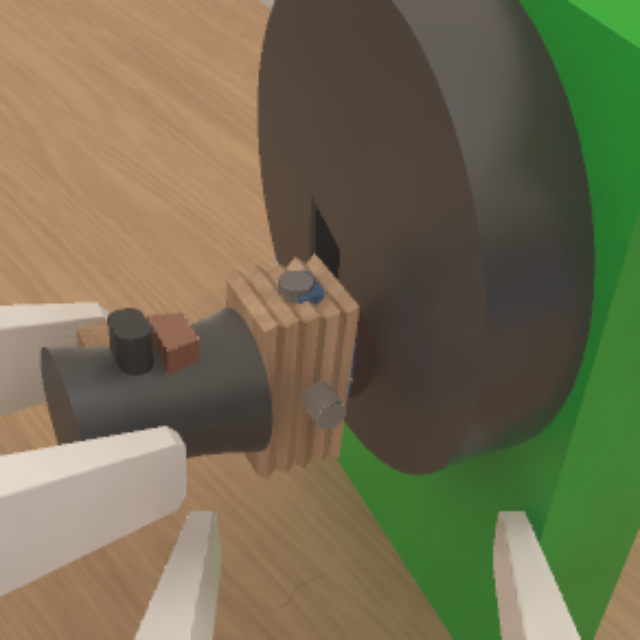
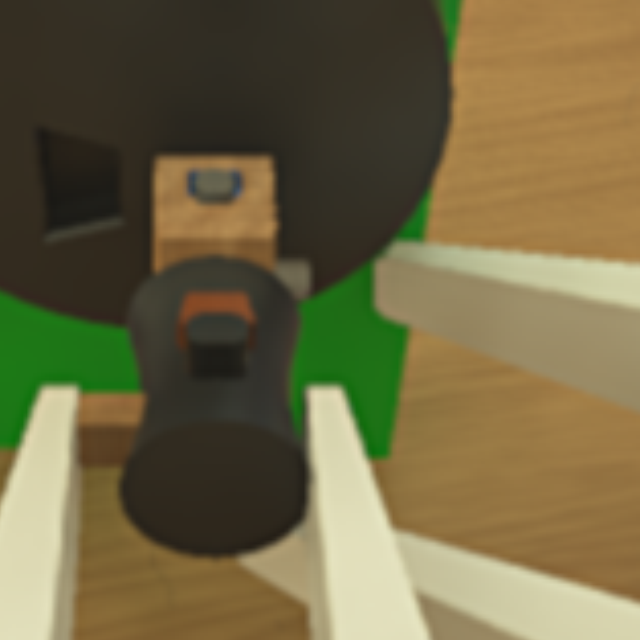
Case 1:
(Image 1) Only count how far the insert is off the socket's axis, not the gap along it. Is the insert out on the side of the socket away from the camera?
No
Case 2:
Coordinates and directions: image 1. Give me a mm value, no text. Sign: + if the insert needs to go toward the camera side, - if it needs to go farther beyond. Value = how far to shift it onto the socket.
-10
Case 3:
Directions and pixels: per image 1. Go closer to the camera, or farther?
Farther.
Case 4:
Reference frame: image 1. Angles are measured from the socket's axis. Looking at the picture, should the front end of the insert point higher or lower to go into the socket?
higher
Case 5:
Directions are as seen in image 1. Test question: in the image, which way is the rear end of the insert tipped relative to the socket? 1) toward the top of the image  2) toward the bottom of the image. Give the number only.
1
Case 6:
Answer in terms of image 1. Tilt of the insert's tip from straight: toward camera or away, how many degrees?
Away, 4.0°
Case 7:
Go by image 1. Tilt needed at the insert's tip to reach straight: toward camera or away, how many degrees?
Toward, 4.0°
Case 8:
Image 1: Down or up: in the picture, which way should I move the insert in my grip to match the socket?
up
